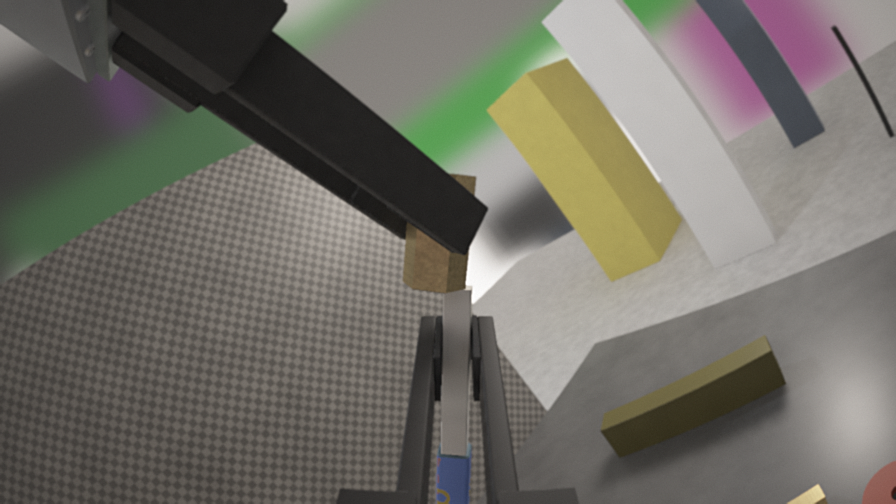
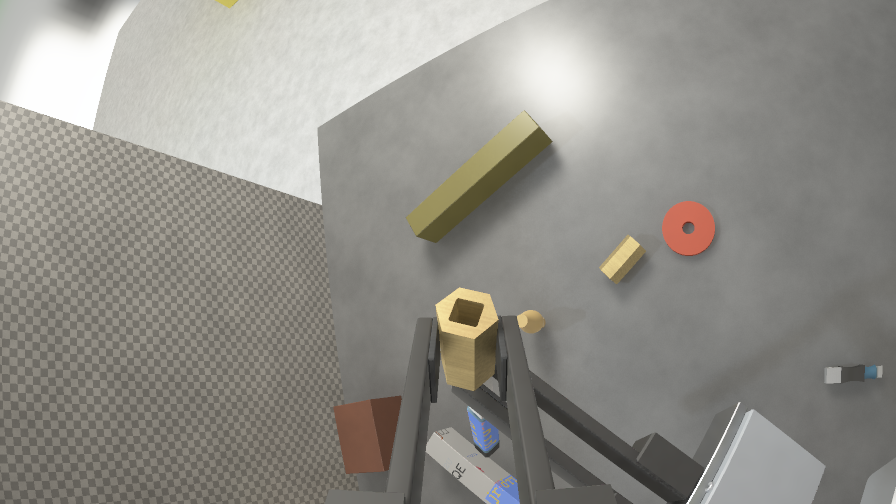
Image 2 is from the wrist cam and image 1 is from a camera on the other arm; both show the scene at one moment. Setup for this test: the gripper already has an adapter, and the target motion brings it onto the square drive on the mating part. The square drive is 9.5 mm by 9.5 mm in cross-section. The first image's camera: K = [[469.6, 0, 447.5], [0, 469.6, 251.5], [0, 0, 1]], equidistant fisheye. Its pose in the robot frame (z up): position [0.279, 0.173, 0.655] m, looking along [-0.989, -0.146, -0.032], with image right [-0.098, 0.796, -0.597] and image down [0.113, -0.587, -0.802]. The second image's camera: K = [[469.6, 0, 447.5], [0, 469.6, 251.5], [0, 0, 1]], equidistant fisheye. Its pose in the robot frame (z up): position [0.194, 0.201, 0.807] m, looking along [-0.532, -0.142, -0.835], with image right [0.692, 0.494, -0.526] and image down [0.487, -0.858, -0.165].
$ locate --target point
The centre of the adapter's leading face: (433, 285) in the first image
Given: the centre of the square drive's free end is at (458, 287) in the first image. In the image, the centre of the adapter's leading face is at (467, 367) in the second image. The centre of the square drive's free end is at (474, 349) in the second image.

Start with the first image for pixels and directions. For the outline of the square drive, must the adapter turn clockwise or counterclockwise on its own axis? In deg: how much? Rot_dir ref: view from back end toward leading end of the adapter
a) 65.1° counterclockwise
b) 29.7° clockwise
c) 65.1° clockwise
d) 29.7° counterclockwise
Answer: b
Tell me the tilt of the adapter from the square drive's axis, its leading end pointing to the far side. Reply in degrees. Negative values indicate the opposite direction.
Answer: 1.7
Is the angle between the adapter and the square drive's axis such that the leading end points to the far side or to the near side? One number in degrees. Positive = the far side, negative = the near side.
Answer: 1.7
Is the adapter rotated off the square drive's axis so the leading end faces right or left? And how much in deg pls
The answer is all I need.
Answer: left, 4.1°
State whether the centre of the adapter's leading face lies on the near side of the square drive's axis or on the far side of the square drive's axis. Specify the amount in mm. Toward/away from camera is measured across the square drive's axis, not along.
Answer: near side, 3.5 mm
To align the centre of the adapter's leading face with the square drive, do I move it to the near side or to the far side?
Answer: far side
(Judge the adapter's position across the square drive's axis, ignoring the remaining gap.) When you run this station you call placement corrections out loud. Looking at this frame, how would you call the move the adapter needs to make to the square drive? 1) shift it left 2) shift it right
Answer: 2
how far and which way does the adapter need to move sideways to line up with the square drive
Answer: 8.4 mm right
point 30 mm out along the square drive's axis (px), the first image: (459, 199)
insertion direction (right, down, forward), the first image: [-0.02, 0.99, 0.11]
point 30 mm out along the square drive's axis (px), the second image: (468, 308)
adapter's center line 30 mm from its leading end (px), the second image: (466, 325)
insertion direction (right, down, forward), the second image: [0.11, 0.66, 0.75]
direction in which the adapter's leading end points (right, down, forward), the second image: [0.04, 0.69, 0.73]
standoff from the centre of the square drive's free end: 0.9 mm
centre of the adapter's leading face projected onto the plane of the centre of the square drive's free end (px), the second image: (467, 368)
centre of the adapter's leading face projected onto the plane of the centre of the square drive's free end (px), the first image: (433, 288)
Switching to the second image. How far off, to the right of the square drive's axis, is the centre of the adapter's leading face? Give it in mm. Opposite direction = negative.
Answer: -3.6
